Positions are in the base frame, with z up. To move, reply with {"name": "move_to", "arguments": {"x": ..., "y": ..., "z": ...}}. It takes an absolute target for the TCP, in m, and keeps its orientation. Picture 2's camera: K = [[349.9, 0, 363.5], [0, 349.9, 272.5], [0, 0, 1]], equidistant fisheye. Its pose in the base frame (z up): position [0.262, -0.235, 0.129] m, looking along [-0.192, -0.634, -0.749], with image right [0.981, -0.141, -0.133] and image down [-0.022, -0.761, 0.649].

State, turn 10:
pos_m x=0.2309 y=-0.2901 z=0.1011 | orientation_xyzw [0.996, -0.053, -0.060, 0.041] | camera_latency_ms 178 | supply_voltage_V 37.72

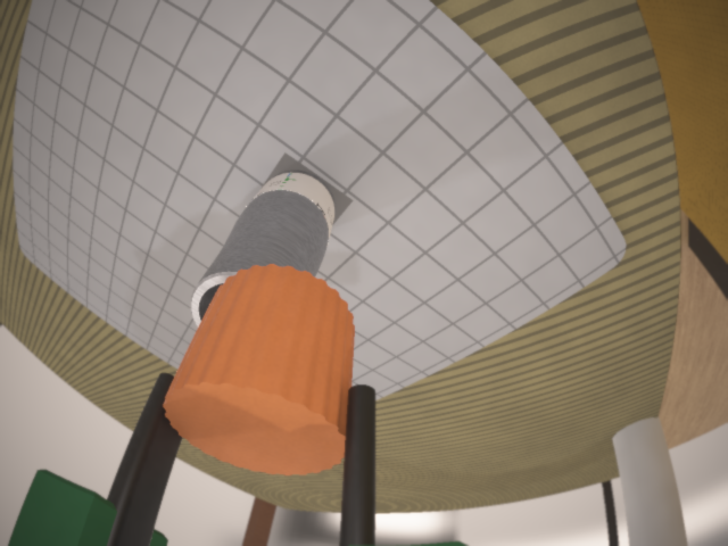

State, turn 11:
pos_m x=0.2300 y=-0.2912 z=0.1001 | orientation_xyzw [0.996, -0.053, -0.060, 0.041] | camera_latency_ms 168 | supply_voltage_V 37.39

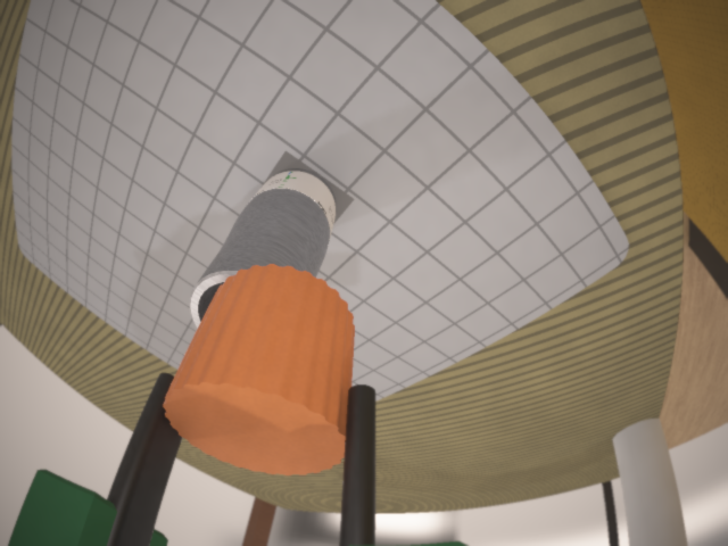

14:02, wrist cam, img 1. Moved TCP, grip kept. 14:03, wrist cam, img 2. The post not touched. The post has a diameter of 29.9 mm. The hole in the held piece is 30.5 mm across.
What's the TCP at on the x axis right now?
0.2300

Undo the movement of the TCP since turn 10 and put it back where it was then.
{"name": "move_to", "arguments": {"x": 0.2309, "y": -0.2901, "z": 0.1011}}

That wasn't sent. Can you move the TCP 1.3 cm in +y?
{"name": "move_to", "arguments": {"x": 0.2300, "y": -0.2782, "z": 0.1001}}

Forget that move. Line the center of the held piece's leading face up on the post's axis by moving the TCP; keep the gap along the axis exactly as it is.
{"name": "move_to", "arguments": {"x": 0.2186, "y": -0.2913, "z": 0.1016}}
